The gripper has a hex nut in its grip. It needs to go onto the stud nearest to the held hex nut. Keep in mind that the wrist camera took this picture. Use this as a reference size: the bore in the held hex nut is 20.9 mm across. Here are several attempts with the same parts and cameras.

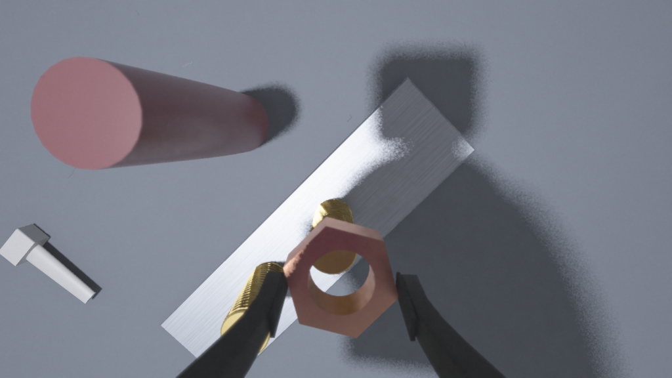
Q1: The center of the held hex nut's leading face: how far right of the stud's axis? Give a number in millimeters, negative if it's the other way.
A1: 3
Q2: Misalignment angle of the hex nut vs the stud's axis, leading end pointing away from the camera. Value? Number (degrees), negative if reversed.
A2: 2.3
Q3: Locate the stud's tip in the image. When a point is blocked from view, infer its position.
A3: (332, 250)
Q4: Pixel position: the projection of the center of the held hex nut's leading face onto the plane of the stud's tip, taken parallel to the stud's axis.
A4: (339, 257)

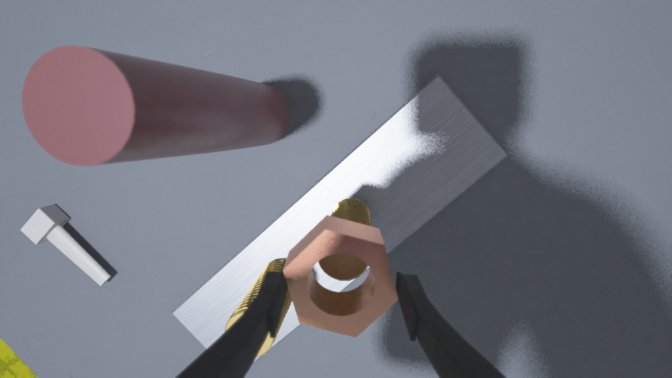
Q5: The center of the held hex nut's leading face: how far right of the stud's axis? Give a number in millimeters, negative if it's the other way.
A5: 0
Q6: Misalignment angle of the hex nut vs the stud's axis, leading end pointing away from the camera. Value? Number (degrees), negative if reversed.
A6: -1.5
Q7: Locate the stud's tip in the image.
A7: (343, 255)
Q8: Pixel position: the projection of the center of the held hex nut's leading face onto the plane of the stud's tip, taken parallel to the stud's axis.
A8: (341, 260)

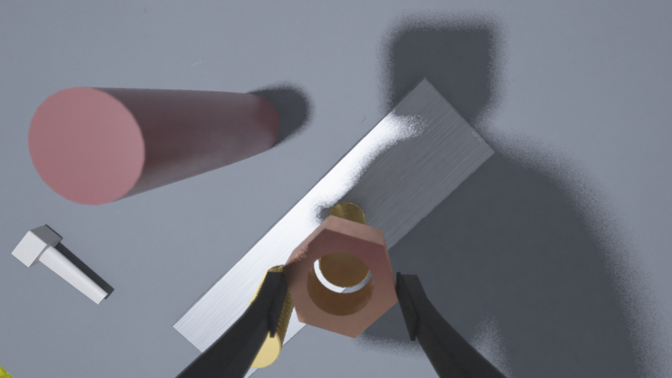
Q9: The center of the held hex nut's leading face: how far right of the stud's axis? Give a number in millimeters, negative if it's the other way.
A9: 0
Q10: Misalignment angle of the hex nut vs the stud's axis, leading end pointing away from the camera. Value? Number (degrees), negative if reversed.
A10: 0.1
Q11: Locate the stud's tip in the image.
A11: (344, 263)
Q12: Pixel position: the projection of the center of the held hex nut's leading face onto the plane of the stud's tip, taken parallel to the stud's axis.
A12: (344, 258)

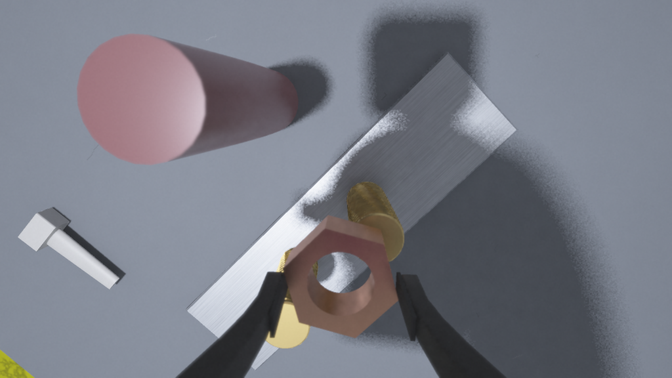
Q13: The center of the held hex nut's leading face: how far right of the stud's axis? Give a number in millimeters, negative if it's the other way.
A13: -14
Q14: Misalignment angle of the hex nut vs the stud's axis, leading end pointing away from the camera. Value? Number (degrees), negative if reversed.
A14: 1.7
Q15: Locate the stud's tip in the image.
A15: (377, 239)
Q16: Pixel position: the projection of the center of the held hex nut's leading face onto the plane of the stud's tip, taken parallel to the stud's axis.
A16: (341, 260)

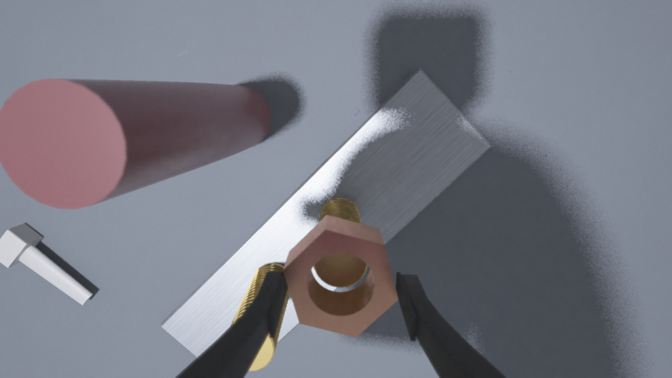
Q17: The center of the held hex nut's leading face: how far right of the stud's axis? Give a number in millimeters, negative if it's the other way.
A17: 0
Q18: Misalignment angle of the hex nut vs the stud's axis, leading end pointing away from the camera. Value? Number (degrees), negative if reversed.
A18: 0.0
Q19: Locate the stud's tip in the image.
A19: (340, 262)
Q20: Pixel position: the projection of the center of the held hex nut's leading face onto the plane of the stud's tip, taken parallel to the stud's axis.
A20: (340, 262)

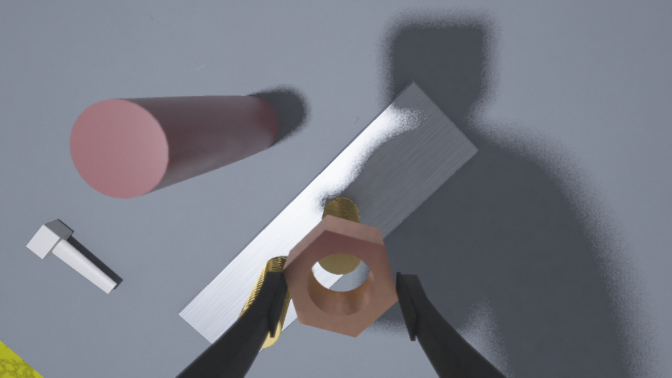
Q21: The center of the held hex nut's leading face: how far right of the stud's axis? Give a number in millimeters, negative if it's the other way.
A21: 1
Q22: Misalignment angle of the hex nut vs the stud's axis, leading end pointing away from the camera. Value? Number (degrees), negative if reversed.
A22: -1.1
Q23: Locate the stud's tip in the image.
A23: (339, 252)
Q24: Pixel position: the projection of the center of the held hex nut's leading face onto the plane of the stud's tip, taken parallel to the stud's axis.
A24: (341, 243)

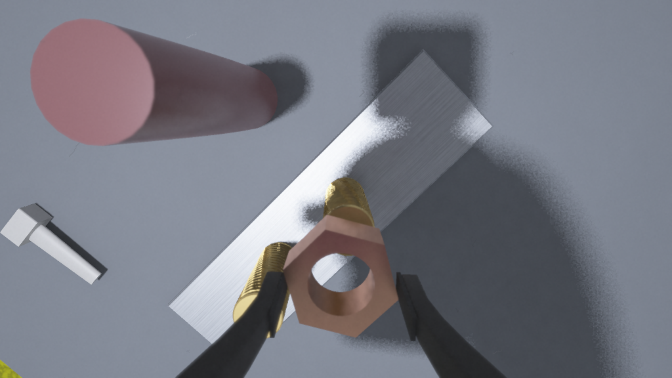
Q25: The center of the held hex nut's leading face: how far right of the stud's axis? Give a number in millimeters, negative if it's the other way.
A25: -3
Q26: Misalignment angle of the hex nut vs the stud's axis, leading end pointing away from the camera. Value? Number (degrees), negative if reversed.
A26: -0.7
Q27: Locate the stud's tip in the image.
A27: (348, 231)
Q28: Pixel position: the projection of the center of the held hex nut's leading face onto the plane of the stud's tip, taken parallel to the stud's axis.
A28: (340, 257)
